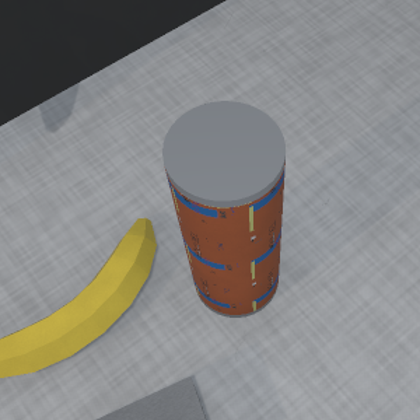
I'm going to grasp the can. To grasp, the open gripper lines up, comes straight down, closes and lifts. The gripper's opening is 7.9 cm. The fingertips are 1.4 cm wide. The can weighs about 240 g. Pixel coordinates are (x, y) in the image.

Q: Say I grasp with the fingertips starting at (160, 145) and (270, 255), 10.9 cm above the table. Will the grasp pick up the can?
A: Yes.
